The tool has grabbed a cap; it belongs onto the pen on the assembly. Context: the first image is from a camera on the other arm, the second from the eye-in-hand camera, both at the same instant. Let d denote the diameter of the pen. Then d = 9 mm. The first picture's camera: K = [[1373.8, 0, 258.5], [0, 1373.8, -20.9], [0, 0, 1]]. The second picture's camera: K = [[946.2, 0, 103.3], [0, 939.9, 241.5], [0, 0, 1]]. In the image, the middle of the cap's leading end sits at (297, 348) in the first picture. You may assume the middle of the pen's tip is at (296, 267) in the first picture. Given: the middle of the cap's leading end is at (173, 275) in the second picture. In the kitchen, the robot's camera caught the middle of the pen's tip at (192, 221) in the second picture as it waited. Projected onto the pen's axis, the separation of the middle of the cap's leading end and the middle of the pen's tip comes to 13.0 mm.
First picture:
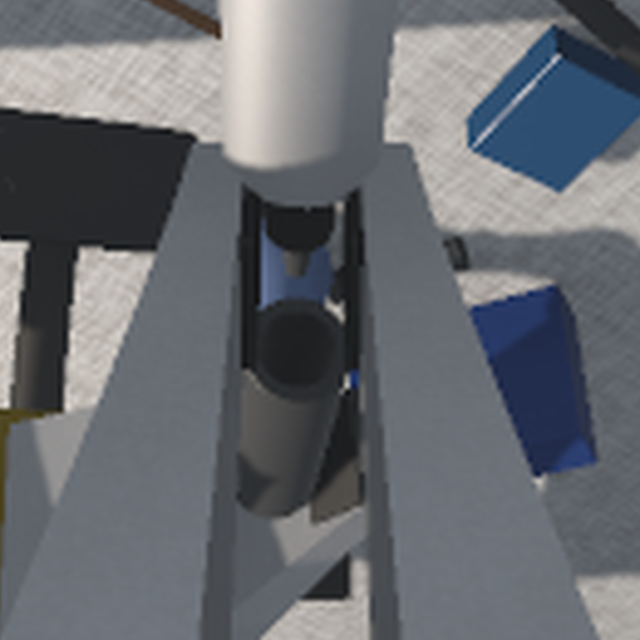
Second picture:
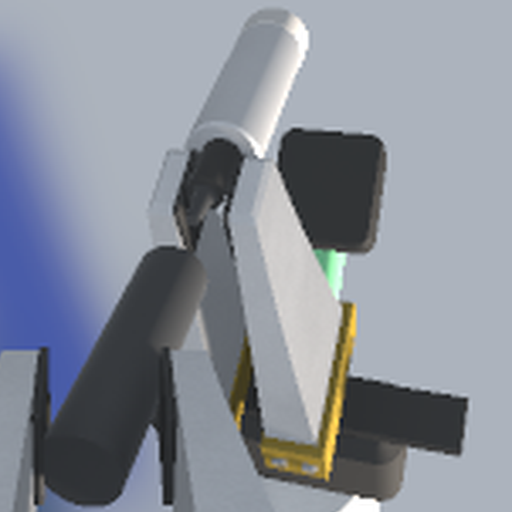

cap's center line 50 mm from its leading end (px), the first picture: (273, 467)
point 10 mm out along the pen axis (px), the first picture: (294, 313)
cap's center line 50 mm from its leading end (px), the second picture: (86, 456)
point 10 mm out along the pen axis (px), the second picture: (178, 253)
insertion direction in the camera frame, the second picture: [0.33, -0.62, 0.71]
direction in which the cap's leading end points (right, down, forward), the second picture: [0.31, -0.49, 0.82]
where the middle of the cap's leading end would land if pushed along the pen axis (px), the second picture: (191, 233)
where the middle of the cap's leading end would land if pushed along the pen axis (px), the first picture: (300, 290)
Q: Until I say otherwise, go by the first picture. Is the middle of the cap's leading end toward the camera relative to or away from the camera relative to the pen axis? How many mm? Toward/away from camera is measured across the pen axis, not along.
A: toward, 3.0 mm
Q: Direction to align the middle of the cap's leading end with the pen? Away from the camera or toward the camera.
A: away
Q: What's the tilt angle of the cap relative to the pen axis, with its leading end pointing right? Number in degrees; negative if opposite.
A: 3
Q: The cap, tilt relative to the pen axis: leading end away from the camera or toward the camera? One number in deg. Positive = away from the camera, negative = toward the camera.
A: -9
